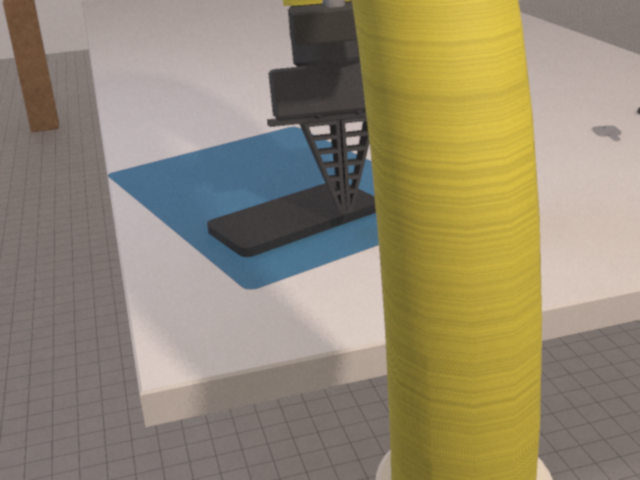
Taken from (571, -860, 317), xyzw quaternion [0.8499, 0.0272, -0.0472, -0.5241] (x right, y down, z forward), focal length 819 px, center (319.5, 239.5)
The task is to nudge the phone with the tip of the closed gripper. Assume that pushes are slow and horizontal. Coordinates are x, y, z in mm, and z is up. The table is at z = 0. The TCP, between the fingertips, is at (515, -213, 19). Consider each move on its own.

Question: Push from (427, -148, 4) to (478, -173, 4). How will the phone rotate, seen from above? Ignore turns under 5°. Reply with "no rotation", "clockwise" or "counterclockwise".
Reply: clockwise

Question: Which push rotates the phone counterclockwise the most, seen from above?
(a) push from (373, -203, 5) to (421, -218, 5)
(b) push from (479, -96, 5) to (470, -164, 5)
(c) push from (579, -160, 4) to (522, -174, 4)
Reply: (a)

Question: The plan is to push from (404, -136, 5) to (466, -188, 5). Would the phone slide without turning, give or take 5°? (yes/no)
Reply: yes

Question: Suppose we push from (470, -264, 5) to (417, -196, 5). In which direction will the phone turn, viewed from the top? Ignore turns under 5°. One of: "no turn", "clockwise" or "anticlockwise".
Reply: clockwise

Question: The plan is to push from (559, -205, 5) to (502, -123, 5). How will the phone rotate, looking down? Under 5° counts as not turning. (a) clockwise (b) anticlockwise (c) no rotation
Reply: b

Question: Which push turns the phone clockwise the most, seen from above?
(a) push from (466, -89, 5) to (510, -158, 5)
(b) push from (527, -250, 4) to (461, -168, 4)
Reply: (a)

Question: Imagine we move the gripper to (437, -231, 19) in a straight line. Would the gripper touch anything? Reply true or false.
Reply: false

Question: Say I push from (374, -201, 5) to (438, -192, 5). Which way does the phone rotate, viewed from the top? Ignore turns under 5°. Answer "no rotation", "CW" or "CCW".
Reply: CCW

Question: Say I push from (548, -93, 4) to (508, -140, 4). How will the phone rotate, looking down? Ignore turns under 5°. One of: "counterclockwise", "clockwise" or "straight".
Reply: straight

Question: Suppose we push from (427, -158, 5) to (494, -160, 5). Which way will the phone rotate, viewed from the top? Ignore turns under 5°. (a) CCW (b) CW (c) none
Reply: b
